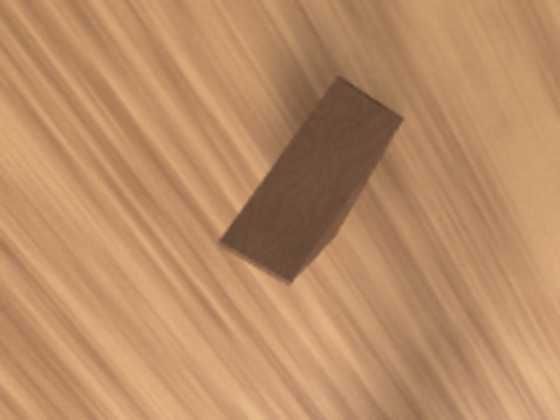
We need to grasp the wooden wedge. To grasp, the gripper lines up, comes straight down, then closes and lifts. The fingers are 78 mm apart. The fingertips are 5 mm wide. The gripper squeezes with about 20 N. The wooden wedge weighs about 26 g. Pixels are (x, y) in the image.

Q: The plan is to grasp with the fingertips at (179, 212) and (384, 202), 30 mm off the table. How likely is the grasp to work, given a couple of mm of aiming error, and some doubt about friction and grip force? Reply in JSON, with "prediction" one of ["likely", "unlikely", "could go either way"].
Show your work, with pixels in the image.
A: Way in: clear.
The fingers overlap it by 13 mm from their tips.
They meet a corner or a slope.
That's too steep for friction to hold.
Answer: {"prediction": "unlikely"}
